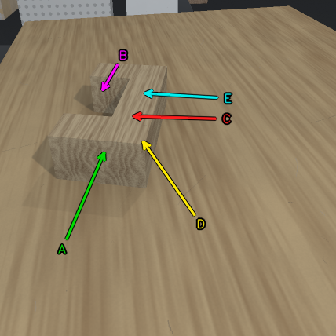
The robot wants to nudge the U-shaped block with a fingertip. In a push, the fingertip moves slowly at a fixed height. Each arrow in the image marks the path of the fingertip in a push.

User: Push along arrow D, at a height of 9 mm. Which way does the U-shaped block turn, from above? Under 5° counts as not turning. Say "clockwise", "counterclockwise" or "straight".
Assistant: clockwise
